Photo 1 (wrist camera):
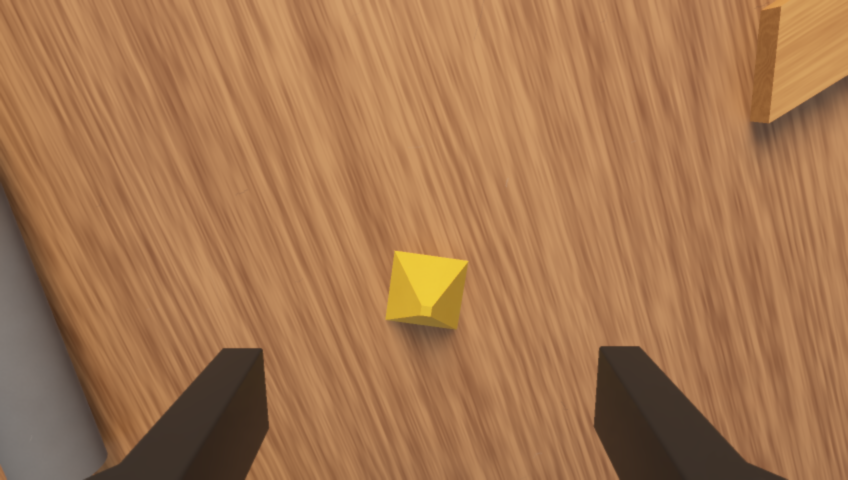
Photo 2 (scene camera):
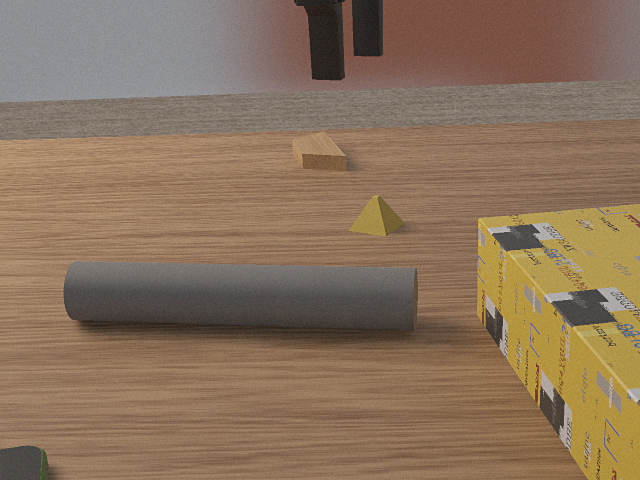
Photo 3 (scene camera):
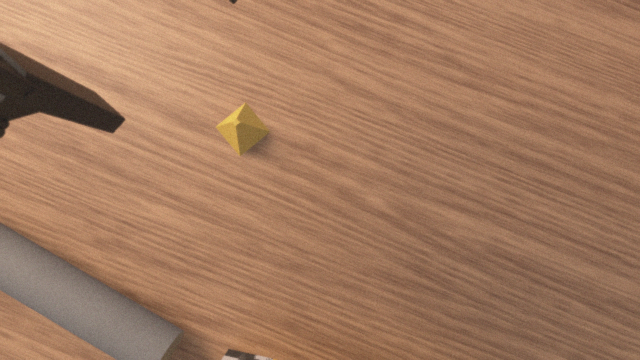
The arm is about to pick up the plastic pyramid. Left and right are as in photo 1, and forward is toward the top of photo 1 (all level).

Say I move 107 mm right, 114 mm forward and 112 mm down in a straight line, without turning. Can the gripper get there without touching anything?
No
